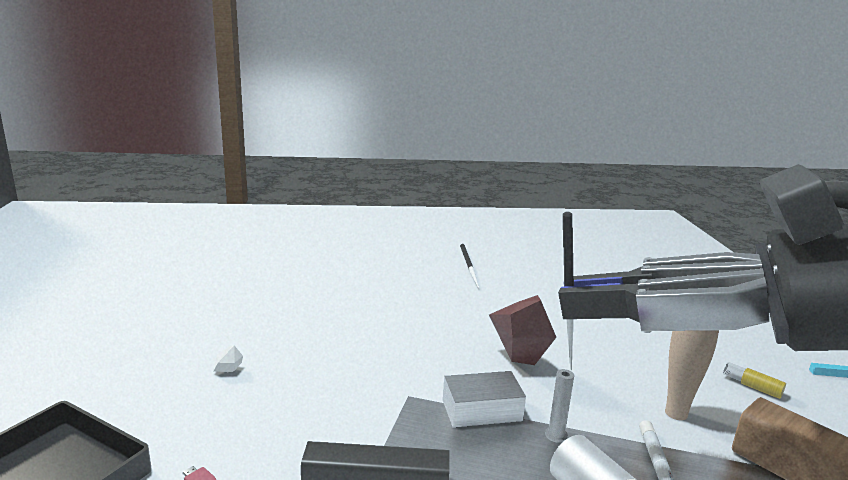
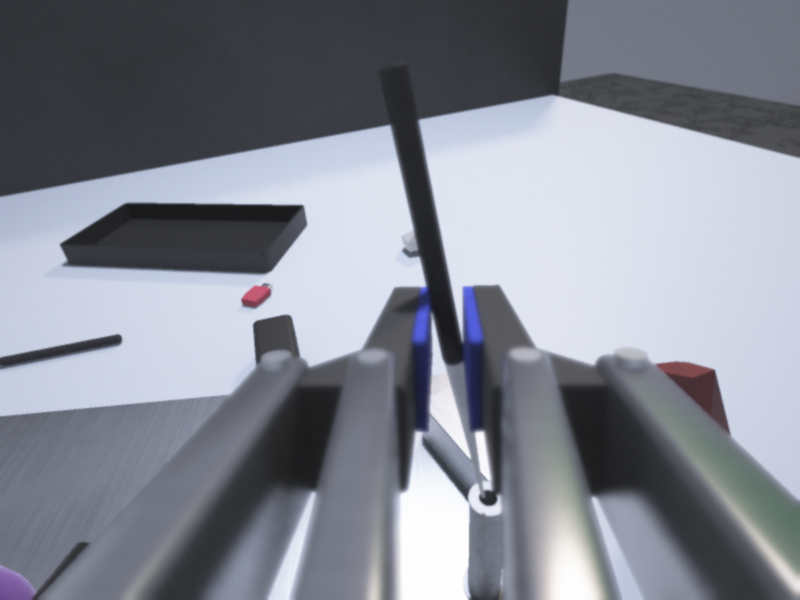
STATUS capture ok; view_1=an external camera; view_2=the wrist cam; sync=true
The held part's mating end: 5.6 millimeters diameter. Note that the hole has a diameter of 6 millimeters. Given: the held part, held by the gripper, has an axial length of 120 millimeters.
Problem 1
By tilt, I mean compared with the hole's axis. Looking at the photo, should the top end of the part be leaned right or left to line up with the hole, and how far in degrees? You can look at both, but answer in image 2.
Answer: Right, 10°
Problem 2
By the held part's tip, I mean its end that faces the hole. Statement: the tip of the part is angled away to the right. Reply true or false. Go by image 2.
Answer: true
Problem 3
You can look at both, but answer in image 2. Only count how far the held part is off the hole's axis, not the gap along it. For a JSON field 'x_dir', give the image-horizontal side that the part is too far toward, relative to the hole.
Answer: left
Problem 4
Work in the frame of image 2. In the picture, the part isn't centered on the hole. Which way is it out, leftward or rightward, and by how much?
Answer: Leftward, 1.6 mm
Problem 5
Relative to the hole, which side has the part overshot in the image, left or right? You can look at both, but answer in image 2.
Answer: Left
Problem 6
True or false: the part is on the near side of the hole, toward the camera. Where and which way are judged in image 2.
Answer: True
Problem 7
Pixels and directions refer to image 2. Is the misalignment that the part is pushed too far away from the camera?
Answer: No
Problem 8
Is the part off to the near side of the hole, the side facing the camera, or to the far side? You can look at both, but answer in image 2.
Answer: near
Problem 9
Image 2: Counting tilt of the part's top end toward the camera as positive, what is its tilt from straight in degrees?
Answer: -6°
